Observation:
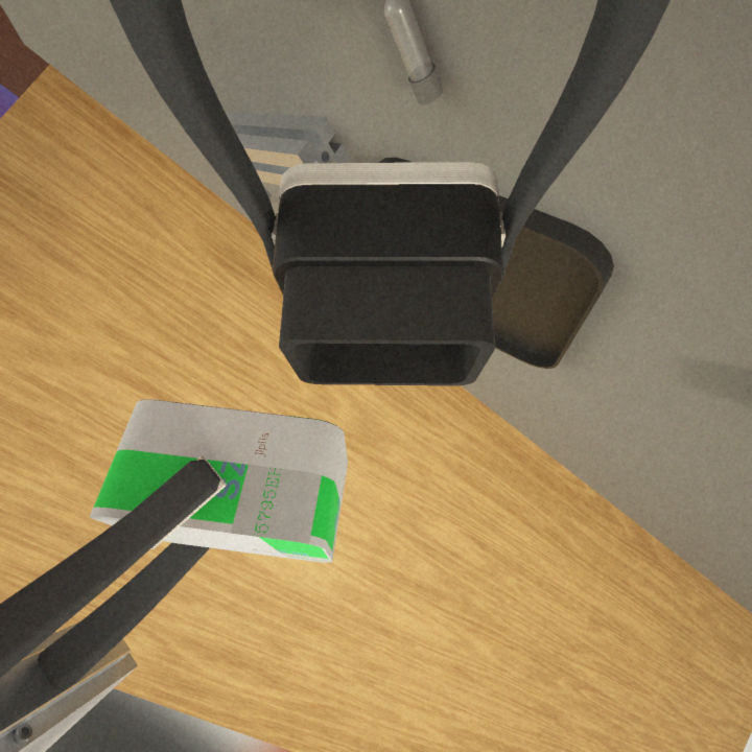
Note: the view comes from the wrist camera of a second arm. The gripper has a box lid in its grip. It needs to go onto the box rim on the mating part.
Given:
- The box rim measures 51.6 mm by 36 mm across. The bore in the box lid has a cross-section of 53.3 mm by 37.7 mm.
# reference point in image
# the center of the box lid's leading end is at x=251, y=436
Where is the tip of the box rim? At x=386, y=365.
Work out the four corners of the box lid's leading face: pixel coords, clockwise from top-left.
x=126, y=395, x=342, y=421, x=348, y=468, x=183, y=448

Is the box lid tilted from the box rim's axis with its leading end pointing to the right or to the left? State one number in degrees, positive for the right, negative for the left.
+7.3

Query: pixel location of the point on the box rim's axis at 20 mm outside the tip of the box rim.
x=385, y=440

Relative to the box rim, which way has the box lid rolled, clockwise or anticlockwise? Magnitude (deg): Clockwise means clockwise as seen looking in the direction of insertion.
Clockwise, 1.9°

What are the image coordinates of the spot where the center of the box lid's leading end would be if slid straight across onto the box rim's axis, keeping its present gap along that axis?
x=385, y=428

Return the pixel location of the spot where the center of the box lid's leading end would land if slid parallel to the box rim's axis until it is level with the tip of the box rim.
x=257, y=381

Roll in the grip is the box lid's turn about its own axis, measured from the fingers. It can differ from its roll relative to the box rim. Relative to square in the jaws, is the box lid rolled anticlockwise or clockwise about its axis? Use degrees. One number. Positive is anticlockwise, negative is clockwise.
-0.1

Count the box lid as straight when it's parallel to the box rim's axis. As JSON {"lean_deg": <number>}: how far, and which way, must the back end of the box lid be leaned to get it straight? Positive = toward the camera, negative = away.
{"lean_deg": -9.7}

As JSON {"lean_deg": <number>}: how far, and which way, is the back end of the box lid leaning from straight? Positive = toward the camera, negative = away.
{"lean_deg": 9.7}

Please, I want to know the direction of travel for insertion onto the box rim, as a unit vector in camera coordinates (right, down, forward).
[0.02, -0.95, 0.30]

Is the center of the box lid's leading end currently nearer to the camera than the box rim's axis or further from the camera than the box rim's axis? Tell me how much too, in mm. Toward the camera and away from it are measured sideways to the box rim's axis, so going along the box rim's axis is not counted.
Further, 22 mm

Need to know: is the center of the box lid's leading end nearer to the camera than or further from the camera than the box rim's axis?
Further

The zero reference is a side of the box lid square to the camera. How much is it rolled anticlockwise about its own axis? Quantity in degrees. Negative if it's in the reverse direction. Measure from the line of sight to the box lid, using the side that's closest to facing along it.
+17.7

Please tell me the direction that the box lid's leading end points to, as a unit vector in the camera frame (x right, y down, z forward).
[0.12, -0.87, 0.47]
